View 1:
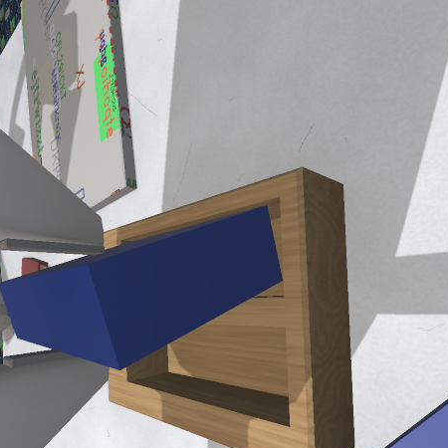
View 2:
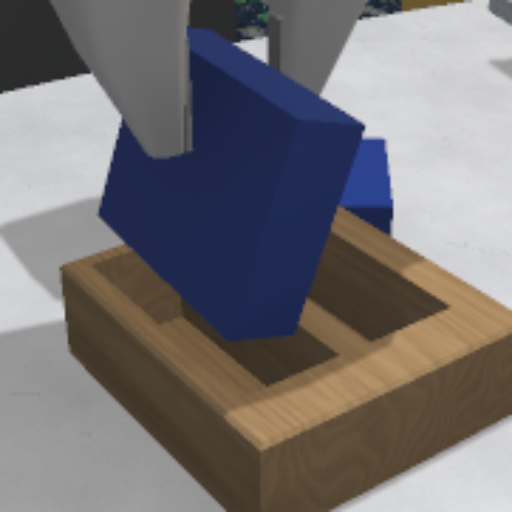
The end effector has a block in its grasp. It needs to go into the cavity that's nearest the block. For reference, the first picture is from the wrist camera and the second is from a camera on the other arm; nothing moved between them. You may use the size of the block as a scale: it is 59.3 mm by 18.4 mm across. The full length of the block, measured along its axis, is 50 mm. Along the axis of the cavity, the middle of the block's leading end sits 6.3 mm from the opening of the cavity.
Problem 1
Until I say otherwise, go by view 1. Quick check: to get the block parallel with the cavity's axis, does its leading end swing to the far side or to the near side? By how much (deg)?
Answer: 2° to the far side

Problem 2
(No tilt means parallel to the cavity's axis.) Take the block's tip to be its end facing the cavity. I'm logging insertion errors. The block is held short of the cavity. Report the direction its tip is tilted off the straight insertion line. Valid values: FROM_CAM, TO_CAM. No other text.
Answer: TO_CAM

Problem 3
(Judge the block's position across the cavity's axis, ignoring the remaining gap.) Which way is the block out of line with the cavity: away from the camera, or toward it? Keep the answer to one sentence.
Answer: It is out of line toward the camera.

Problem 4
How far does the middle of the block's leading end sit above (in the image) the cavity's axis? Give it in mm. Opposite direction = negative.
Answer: 1.3

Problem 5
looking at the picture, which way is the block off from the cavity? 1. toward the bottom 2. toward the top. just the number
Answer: 2

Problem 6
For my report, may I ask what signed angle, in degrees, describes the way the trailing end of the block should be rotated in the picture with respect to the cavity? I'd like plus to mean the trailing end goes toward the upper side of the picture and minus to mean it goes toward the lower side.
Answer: +17°

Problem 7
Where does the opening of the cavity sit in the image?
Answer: (183, 261)

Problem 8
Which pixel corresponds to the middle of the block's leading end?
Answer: (185, 257)

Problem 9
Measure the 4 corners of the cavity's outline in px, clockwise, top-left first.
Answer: (120, 240), (279, 196), (284, 296), (123, 301)

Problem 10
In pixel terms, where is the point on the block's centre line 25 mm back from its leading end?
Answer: (122, 282)

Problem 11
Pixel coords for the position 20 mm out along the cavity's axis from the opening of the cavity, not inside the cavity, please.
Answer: (138, 259)

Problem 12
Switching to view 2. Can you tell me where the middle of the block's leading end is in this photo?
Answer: (189, 272)

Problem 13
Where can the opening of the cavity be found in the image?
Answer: (206, 307)

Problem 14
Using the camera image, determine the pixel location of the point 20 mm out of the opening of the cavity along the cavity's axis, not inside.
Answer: (204, 230)

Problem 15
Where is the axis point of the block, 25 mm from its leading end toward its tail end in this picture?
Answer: (218, 174)

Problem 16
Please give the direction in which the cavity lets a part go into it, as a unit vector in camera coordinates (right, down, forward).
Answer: [-0.02, 0.85, 0.53]

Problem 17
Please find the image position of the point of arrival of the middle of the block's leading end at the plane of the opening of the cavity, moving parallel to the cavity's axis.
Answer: (190, 295)

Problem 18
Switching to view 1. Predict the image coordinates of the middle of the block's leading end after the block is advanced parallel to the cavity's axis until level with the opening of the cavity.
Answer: (198, 258)

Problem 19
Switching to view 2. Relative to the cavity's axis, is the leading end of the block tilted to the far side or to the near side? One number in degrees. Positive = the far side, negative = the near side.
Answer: -5

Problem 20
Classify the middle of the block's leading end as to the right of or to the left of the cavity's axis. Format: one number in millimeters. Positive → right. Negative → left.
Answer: -3.6

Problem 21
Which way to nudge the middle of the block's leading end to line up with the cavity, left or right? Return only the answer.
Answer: right
